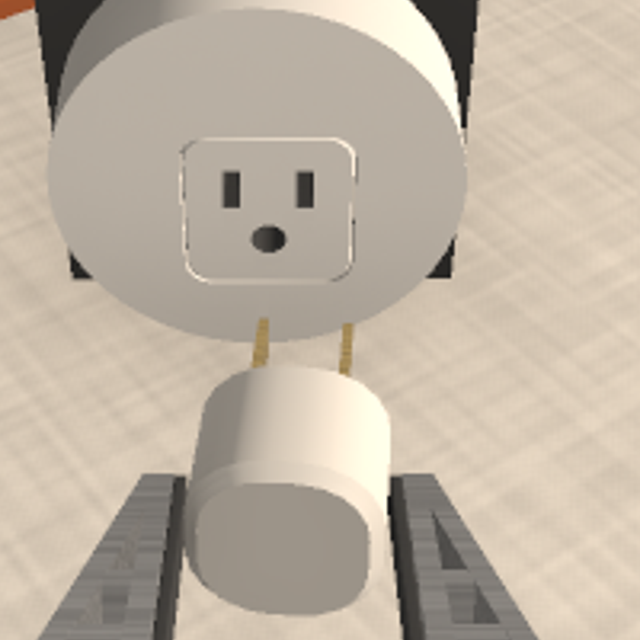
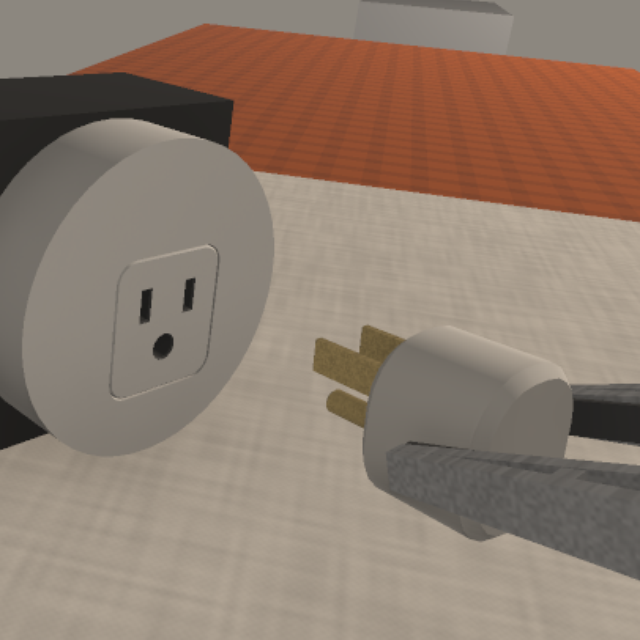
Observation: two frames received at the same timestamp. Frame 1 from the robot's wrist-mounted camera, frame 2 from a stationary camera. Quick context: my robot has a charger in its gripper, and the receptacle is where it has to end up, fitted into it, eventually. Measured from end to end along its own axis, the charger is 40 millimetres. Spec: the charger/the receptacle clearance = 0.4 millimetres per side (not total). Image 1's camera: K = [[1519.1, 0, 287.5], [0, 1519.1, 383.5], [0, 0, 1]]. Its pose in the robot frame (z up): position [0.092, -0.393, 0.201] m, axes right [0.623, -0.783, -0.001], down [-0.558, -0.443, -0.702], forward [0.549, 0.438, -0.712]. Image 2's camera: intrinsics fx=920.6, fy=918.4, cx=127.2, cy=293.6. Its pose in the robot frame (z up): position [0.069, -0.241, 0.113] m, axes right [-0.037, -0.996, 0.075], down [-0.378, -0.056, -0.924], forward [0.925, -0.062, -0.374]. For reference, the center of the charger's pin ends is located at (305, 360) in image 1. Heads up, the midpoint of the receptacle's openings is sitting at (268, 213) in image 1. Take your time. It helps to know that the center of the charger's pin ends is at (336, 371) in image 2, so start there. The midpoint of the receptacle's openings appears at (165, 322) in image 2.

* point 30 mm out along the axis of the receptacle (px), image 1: (266, 331)
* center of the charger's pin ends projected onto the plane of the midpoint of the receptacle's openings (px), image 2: (187, 300)
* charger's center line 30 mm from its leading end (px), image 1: (288, 500)
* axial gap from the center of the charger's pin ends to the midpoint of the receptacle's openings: 41 mm
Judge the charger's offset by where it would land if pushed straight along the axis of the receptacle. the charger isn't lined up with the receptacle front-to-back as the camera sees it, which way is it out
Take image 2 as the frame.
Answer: back, away from the camera
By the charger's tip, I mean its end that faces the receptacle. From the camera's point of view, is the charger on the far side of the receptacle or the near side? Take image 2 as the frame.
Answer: The far side
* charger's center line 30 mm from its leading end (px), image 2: (474, 433)
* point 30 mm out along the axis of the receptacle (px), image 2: (269, 376)
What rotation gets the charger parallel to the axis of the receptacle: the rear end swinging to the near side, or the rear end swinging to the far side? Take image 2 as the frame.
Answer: far side
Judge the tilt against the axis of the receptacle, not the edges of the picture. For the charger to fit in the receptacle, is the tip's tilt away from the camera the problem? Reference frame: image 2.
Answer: Yes
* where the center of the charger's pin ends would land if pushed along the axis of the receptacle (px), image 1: (303, 195)
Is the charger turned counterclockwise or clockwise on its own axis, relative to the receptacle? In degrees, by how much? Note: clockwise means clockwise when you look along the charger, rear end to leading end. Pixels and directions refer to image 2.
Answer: clockwise, 0.1°
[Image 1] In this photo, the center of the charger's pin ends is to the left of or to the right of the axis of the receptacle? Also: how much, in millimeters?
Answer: right, 6 mm
